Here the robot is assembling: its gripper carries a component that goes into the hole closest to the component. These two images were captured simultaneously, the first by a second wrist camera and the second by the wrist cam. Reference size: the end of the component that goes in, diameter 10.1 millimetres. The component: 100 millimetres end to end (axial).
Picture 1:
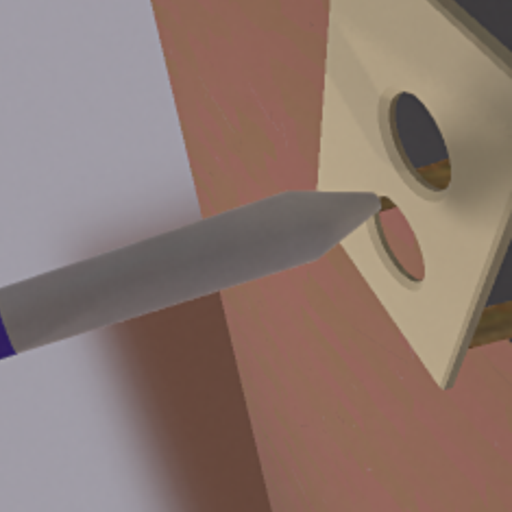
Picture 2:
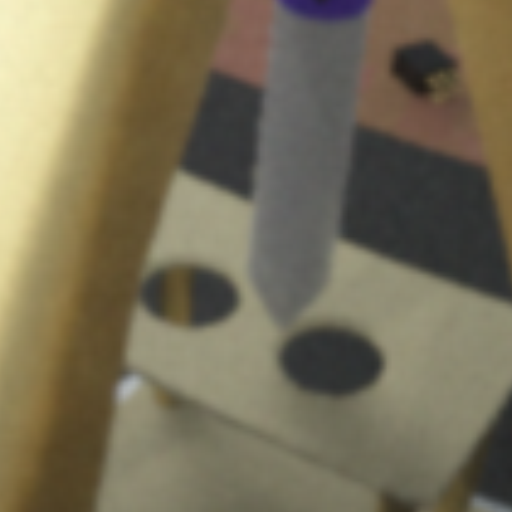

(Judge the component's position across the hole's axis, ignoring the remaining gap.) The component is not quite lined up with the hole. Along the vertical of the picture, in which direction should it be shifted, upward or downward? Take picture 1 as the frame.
Upward
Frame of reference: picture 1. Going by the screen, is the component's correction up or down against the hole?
The correction is up on the screen.
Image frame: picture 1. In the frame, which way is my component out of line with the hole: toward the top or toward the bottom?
bottom
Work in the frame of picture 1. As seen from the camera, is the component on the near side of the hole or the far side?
far
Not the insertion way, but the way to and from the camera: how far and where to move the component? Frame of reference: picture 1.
4 mm closer to the camera
